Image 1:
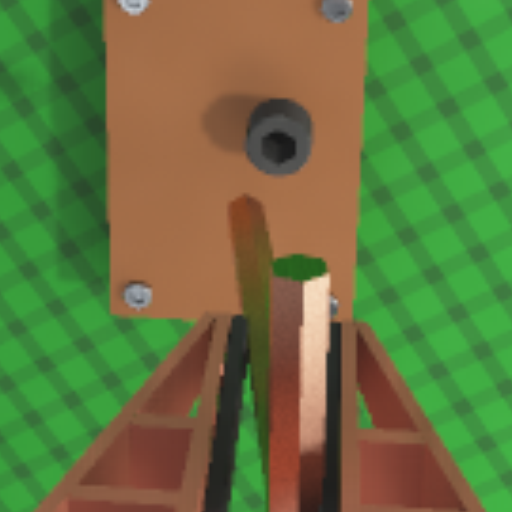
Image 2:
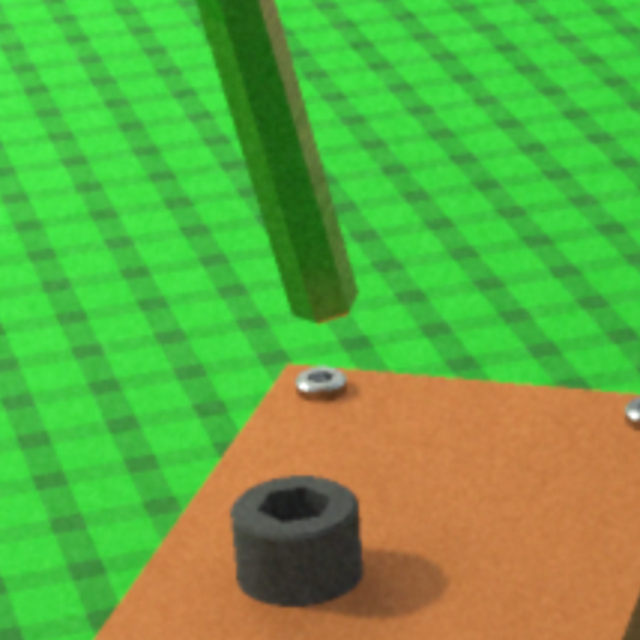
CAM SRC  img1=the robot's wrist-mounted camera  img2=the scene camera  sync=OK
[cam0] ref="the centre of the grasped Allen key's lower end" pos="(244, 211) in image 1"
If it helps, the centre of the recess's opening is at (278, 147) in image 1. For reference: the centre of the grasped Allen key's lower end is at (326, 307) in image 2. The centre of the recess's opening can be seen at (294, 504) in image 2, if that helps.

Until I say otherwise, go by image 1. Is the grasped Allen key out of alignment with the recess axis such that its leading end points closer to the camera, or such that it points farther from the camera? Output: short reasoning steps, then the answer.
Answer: Leading end at (244, 211)
50 mm back along its center line: (276, 389)
If it were straight, that would be at (209, 441)
The difference has a component of 54.2 px closer to the camera
At about 7.12 px/mm, that's 54.2 / 7.12 = 7.6 mm
Its tail end leans asin(7.6 / 50) = 9° that way, so its leading end points farther from the camera
Answer: farther
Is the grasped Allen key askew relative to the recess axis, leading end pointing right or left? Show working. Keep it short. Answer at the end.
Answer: Leading end at (244, 211)
50 mm back along its center line: (276, 389)
If it were straight, that would be at (209, 441)
The difference has a component of 59.2 px right
At about 8.61 px/mm, that's 59.2 / 8.61 = 6.9 mm
Its tail end leans asin(6.9 / 50) = 8° that way, so its leading end points left
Answer: left
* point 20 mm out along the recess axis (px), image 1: (271, 208)
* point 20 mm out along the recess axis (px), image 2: (277, 305)
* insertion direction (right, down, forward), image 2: [0.02, 0.84, 0.54]
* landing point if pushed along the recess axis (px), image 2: (341, 503)
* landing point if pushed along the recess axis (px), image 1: (254, 151)
